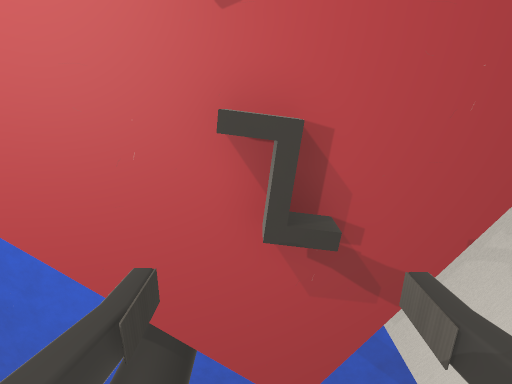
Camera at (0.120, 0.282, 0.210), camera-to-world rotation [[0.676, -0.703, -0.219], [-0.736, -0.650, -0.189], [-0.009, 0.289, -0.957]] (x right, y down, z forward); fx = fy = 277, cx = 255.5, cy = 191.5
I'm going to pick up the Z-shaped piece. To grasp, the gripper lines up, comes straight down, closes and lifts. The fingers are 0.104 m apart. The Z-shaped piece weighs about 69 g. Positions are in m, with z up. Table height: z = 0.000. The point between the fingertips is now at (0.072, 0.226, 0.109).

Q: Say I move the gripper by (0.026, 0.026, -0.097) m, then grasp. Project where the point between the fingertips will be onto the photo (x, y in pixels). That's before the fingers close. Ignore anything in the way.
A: (269, 160)

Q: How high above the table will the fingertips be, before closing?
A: 0.012 m

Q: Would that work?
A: Yes.
